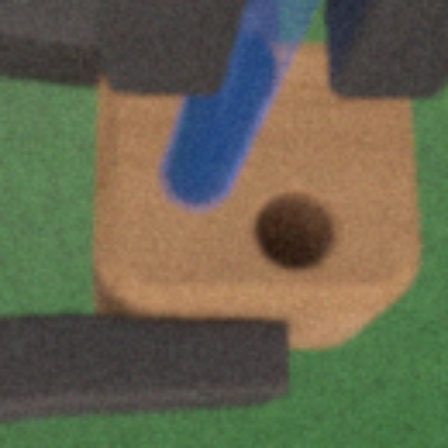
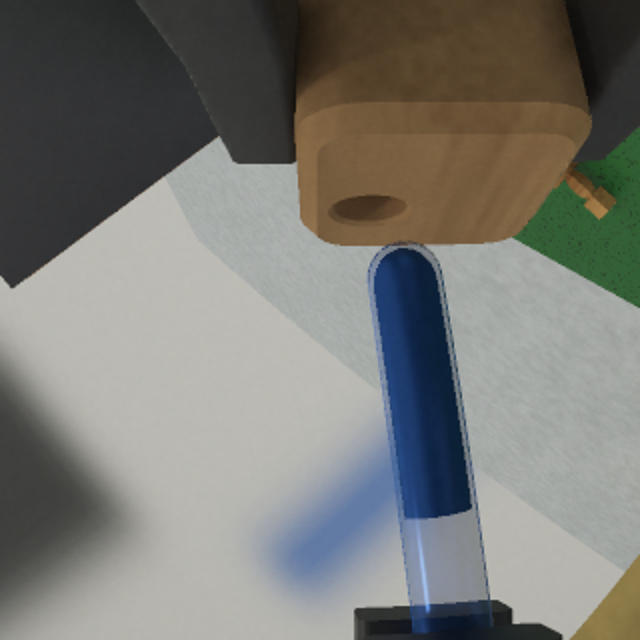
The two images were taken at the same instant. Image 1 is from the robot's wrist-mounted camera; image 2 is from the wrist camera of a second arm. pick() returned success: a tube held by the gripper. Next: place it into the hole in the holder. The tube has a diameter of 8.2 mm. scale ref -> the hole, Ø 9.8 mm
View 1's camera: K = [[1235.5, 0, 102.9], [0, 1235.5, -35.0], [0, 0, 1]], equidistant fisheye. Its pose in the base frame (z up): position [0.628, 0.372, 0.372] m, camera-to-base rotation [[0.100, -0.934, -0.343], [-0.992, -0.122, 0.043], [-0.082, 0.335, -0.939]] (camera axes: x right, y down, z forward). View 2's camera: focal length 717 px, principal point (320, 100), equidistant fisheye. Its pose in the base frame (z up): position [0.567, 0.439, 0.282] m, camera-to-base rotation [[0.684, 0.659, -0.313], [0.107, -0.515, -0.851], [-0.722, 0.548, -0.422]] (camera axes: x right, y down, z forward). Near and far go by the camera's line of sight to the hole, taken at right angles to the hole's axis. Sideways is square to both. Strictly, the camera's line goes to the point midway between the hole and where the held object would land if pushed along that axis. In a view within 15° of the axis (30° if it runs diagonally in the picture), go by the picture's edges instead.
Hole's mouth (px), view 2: (369, 211)
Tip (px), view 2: (399, 242)

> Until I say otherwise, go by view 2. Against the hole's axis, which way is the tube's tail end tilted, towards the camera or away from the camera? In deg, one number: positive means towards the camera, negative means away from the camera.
-5

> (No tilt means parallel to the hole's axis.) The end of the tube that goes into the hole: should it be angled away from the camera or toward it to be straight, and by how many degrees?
Away from the camera, 5°
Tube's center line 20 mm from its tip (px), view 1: (222, 110)
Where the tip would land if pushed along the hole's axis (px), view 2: (395, 167)
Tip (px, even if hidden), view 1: (190, 188)
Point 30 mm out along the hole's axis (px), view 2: (375, 441)
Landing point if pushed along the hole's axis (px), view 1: (184, 210)

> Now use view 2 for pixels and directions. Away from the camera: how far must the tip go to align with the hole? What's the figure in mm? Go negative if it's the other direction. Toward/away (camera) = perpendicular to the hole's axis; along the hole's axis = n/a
13.1

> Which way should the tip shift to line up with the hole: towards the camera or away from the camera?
Away
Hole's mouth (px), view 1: (295, 228)

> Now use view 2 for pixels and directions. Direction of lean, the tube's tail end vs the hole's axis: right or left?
Right

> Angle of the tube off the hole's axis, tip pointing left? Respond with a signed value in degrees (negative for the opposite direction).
6
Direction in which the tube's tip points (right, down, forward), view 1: [-0.09, 0.54, 0.84]
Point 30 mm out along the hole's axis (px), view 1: (345, 151)

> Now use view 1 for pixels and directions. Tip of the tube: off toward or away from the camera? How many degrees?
Toward, 8°

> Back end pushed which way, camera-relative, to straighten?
Toward the camera.
